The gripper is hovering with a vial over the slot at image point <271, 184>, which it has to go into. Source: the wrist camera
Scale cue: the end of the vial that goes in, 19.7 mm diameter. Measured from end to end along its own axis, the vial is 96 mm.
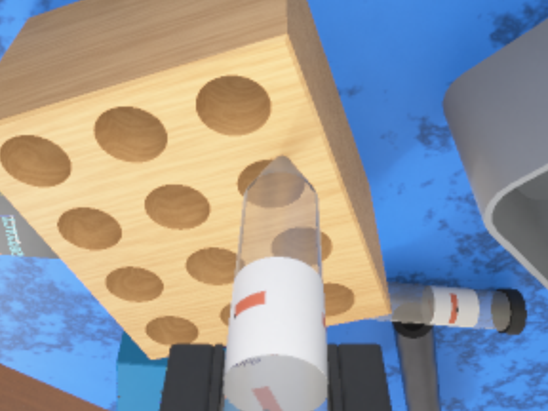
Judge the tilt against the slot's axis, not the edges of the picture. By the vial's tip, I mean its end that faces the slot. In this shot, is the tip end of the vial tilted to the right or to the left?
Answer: It's tilted to the right.
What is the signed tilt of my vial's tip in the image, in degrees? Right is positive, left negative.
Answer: 2°
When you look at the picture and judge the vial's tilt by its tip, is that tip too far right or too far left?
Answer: The tip is too far right.
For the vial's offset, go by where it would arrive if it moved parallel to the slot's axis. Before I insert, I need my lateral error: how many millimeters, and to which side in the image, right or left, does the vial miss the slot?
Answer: 3.2 mm, right
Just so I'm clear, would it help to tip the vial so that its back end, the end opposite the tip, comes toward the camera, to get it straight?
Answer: No
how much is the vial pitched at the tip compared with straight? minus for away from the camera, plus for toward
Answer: -6°
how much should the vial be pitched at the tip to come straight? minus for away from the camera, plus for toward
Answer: +6°
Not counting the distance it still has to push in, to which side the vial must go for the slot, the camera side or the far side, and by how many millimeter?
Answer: To the far side, 10.3 mm.
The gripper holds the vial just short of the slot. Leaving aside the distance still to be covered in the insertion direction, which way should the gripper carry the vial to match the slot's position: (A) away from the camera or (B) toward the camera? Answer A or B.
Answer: A
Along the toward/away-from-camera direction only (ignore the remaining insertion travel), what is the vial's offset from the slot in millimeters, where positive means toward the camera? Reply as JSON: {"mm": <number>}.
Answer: {"mm": 10.3}
